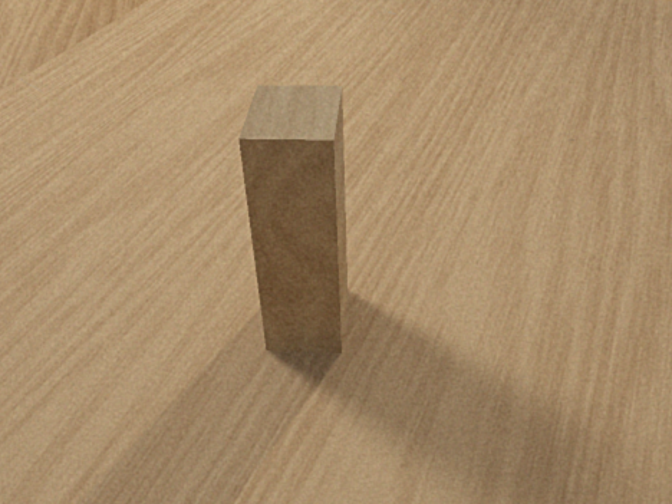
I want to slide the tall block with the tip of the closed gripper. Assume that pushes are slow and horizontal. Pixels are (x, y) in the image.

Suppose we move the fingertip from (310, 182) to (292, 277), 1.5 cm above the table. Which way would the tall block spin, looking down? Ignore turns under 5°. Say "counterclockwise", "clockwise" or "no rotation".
counterclockwise
